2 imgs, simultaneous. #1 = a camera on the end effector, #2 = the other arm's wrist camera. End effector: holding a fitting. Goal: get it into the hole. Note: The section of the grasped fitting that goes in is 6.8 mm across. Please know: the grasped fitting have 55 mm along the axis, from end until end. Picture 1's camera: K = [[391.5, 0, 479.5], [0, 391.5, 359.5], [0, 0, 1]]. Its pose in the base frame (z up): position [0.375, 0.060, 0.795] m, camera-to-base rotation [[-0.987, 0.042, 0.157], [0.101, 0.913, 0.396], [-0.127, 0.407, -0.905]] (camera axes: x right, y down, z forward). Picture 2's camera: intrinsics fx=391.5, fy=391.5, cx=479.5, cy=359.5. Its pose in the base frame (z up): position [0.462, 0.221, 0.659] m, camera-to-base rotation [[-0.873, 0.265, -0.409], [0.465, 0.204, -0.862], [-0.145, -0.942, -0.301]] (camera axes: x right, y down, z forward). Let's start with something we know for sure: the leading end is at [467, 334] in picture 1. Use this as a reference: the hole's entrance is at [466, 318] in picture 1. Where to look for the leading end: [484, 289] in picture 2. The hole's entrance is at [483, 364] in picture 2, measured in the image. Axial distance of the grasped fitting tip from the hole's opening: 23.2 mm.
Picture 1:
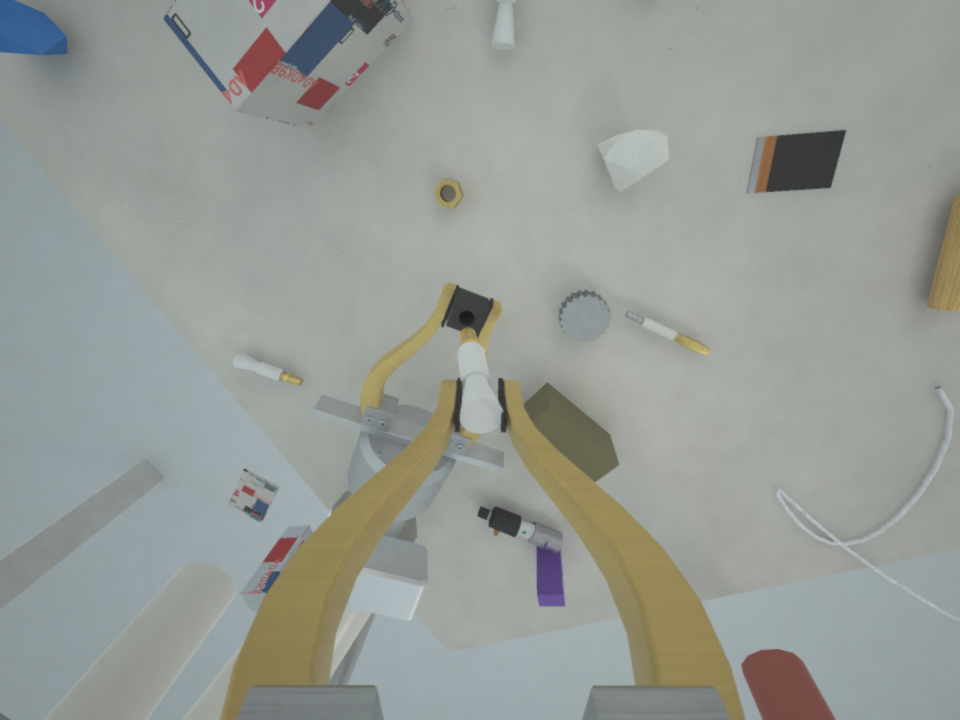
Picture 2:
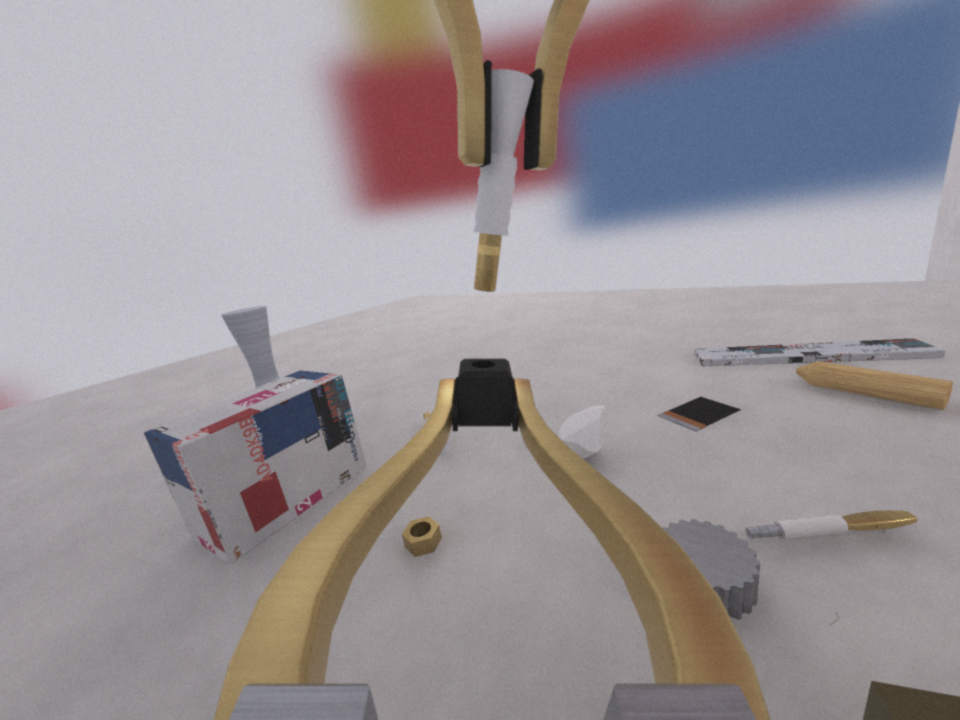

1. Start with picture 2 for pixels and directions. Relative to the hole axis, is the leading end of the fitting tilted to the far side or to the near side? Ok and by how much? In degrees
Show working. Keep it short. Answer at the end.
Leading end at [484, 289]
50 mm back along its center line: [505, 101]
If it were straight, that would be at [485, 100]
The difference has a component of 0.4 px to the near side
At about 1.2 px/mm, that's 0.4 / 1.2 = 0.3 mm
Its back end leans asin(0.3 / 50) = 0° that way
So: 0°
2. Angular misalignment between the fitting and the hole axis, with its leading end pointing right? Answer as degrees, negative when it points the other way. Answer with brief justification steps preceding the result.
Leading end at [484, 289]
50 mm back along its center line: [505, 101]
If it were straight, that would be at [485, 100]
The difference has a component of 20.5 px right
At about 3.78 px/mm, that's 20.5 / 3.78 = 5.4 mm
Its back end leans asin(5.4 / 50) = 6° that way, so its leading end points left
So: -6
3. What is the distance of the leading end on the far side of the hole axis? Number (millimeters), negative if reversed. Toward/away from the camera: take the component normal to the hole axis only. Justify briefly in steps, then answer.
Picture 2: leading end at [484, 289], hole at [483, 364]
Picture 1: leading end at [467, 334], hole at [466, 318]
Let g be the gap along the axis, d the offset away from picture 2's camera, and s the offset to the right in picture 2
s ≈ 0.3 mm
In picture 2 it looks 22.6 mm out along the axis: 0.95 g + 0.32 d = 22.6
In picture 1 it looks 6.7 mm out along the axis: 0.37 g - 0.88 d + 0.29 s = 6.7
Solving: g = 23.1 mm, d = 2.2 mm
So: 2.2
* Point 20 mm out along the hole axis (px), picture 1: [465, 335]
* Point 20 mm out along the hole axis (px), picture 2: [483, 301]
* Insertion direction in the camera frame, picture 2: [0.00, 0.95, 0.31]
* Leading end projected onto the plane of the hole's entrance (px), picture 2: [484, 362]
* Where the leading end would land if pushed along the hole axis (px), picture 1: [468, 314]
